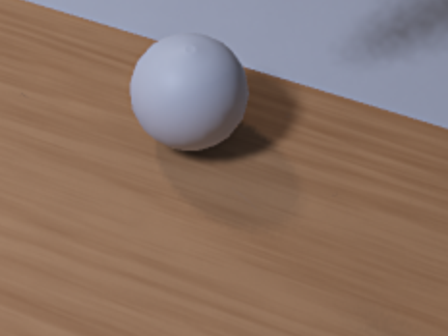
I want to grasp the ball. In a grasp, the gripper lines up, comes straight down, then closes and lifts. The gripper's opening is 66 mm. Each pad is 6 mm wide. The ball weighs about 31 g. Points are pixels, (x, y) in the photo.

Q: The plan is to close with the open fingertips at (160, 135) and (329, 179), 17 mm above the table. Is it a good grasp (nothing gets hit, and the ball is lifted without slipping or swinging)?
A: No.
